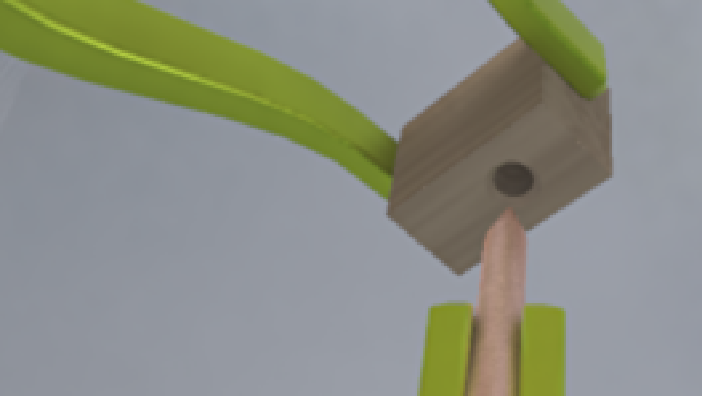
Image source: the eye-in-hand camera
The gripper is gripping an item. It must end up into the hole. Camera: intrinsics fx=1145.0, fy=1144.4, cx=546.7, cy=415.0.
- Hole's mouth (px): [513, 184]
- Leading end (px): [509, 210]
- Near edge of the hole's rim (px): [514, 167]
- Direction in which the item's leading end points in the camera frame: [0.02, -0.63, 0.78]
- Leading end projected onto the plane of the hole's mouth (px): [512, 161]
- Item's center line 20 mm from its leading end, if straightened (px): [502, 312]
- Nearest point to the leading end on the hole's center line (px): [510, 233]
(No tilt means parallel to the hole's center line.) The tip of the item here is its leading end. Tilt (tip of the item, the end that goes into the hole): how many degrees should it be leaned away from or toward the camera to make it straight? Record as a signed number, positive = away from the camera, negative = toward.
-10°
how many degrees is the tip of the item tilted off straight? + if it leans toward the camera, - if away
-10°
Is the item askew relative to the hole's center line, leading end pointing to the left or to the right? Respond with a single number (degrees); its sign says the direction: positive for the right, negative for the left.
1
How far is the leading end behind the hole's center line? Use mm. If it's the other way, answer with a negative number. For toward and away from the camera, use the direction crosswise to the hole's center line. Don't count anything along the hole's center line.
-4.1
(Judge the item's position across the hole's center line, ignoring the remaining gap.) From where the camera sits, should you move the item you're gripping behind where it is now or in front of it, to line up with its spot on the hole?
Behind
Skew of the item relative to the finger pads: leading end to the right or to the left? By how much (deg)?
0°
